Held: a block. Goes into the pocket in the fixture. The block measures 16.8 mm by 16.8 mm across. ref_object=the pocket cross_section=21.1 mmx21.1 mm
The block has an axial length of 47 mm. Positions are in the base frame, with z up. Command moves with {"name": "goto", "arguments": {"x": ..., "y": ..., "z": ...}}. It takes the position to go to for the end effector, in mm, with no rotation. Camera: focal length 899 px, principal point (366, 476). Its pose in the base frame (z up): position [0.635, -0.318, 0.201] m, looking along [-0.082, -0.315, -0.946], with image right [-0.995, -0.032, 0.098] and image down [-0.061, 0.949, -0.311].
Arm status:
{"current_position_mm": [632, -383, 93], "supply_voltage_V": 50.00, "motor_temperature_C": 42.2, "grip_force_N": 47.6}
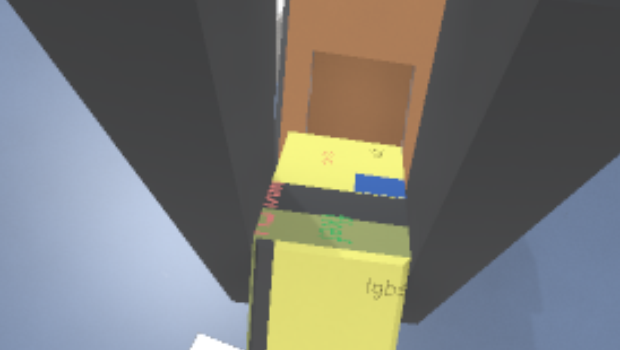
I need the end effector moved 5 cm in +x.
{"name": "goto", "arguments": {"x": 682, "y": -383, "z": 93}}
